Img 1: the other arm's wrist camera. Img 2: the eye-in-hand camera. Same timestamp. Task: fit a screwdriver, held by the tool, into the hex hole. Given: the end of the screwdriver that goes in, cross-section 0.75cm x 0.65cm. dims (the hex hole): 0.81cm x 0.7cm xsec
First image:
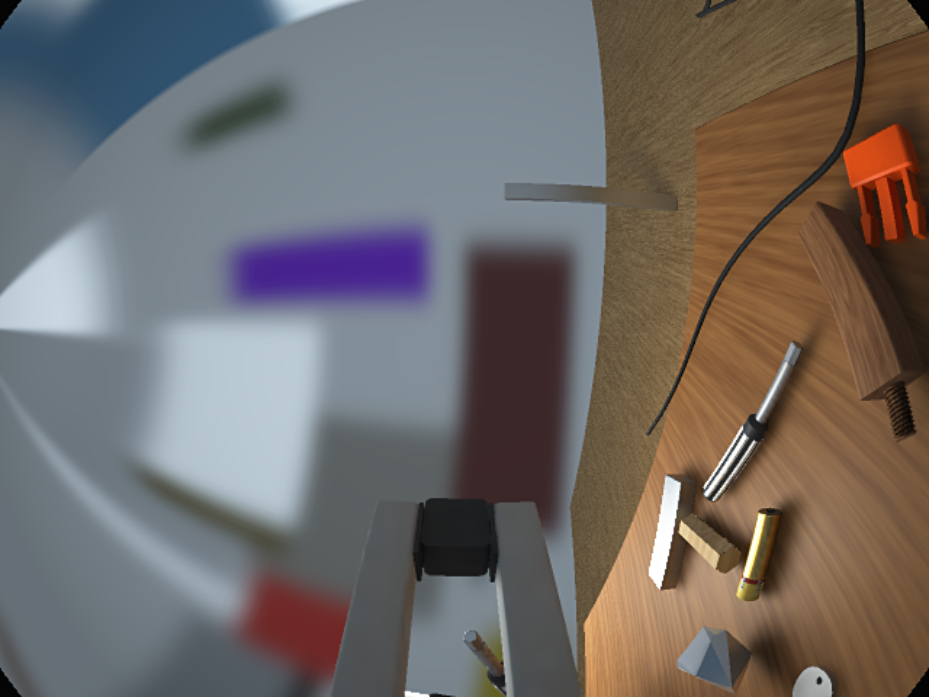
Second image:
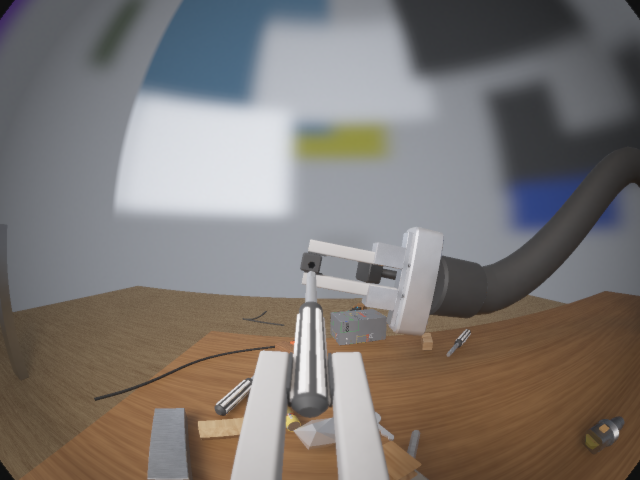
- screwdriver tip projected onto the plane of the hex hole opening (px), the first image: (474, 553)
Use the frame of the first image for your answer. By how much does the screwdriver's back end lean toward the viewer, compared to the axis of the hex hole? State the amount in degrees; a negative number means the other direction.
+0.5
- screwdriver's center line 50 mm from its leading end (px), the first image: (499, 671)
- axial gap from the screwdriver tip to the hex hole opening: 61.6 mm
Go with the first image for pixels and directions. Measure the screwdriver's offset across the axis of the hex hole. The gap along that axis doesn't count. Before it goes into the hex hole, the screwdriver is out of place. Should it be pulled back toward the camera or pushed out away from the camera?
Pulled back
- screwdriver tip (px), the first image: (469, 636)
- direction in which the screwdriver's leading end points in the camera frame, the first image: [-0.32, -0.91, -0.24]
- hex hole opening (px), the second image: (311, 265)
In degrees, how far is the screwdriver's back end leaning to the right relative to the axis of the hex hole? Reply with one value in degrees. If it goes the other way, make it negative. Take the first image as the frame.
+19.7
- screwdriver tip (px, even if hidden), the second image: (311, 274)
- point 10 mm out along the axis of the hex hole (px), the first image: (462, 574)
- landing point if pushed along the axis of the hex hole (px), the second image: (309, 268)
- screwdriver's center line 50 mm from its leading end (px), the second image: (311, 310)
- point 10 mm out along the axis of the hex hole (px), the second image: (312, 266)
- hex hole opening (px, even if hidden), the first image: (462, 557)
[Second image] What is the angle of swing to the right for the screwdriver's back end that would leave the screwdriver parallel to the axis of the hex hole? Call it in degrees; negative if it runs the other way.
+2.2
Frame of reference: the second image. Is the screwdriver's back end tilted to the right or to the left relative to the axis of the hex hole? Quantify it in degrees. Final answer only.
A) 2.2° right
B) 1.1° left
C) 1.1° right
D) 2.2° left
D
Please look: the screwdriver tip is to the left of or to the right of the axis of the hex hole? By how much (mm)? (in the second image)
left, 2.3 mm
